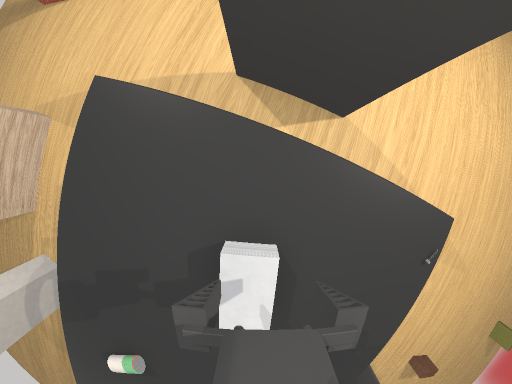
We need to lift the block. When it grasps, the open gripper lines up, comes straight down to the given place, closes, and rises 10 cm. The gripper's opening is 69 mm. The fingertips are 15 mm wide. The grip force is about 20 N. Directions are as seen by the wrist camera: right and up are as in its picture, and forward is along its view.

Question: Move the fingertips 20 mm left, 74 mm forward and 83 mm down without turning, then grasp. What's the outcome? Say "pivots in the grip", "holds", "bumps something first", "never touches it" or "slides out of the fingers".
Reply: holds

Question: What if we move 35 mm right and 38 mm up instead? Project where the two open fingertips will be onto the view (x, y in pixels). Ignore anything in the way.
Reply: (268, 239) and (359, 238)

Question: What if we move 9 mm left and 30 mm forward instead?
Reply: (215, 273) and (295, 276)

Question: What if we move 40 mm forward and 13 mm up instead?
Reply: (227, 256) and (303, 258)

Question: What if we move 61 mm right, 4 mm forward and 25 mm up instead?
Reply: (304, 254) and (384, 251)

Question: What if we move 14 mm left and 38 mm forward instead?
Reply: (211, 270) and (287, 272)

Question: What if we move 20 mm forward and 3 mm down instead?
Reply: (224, 282) and (307, 283)

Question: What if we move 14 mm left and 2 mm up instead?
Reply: (202, 284) and (295, 287)
